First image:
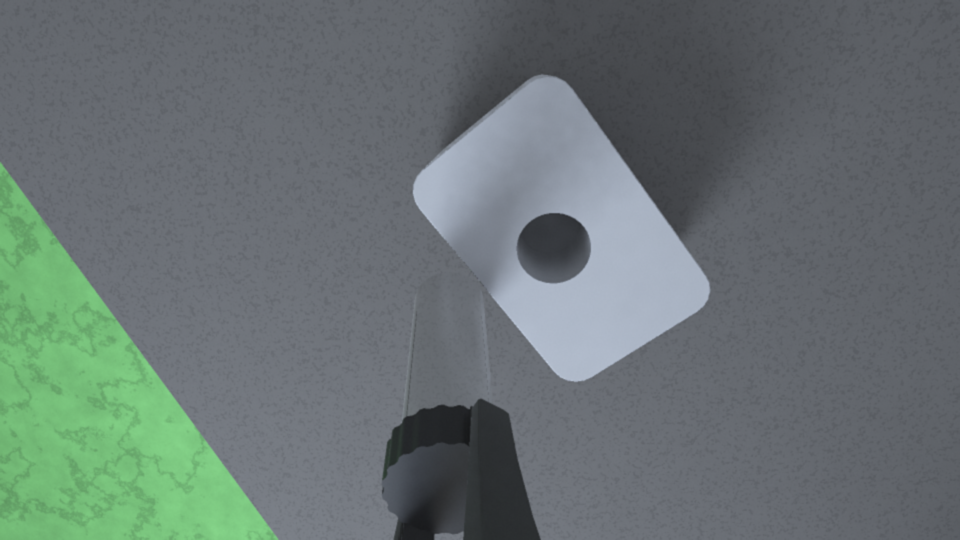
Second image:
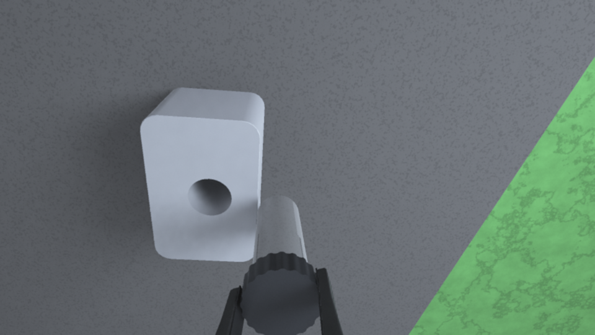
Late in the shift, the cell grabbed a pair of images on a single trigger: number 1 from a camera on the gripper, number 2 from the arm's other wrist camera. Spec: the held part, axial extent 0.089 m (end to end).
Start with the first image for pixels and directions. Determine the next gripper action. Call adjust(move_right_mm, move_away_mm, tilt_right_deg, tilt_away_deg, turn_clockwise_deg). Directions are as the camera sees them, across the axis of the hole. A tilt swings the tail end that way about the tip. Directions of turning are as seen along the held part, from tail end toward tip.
adjust(36.6, -24.6, -8, -9, 0)
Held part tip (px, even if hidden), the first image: (449, 300)
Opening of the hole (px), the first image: (553, 248)
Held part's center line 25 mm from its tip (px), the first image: (448, 339)
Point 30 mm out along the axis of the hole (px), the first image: (558, 276)
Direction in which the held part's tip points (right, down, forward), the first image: [-0.03, -0.48, 0.87]
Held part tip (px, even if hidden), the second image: (278, 213)
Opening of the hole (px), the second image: (209, 197)
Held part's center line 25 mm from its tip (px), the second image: (278, 231)
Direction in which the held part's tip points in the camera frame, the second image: [-0.05, -0.28, 0.96]
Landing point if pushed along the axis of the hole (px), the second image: (278, 211)
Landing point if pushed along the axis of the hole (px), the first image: (450, 298)
